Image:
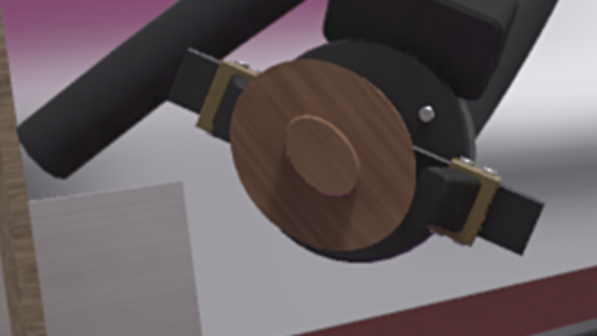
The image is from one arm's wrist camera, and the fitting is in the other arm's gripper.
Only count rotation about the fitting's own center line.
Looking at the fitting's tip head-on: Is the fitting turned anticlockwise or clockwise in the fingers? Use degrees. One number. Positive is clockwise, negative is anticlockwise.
+27
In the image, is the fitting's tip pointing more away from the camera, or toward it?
Toward
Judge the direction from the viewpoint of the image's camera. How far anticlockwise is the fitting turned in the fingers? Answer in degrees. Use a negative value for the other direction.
-27
